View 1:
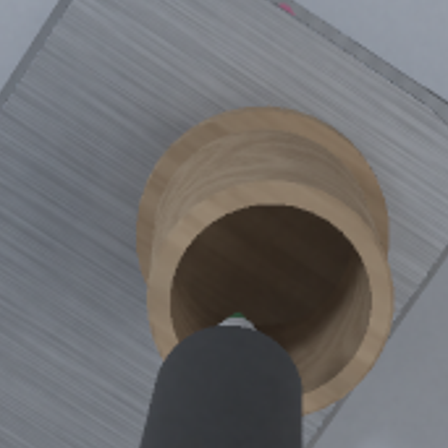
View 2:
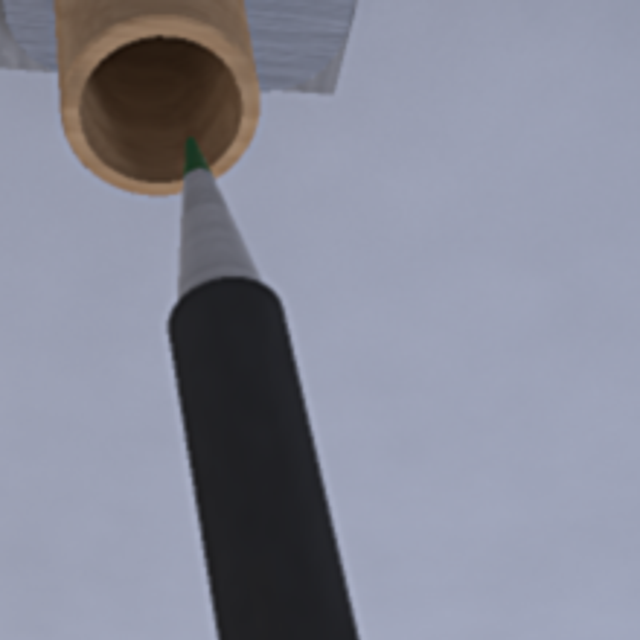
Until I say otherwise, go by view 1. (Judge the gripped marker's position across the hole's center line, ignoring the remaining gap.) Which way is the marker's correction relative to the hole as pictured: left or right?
Right

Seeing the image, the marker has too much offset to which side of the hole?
The left

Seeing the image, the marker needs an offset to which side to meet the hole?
The right

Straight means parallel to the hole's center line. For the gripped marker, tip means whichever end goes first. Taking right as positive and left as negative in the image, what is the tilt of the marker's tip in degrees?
2.4°
